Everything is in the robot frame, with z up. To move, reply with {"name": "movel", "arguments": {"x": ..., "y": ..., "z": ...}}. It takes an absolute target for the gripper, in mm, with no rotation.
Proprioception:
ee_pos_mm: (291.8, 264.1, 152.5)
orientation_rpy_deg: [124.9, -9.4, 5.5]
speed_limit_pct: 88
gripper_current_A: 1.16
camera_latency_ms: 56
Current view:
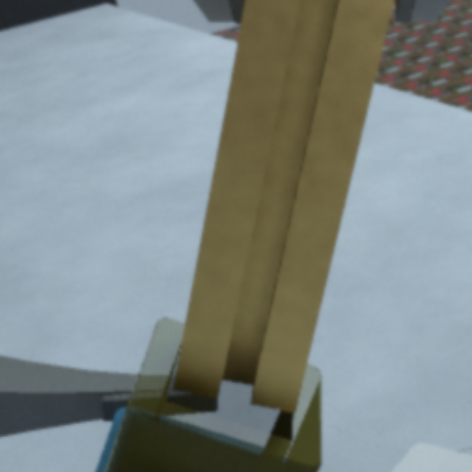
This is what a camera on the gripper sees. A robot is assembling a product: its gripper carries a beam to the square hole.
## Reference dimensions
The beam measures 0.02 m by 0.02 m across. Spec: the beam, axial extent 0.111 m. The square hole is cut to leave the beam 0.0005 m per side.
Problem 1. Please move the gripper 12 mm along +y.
{"name": "movel", "arguments": {"x": 291.8, "y": 276.1, "z": 152.5}}
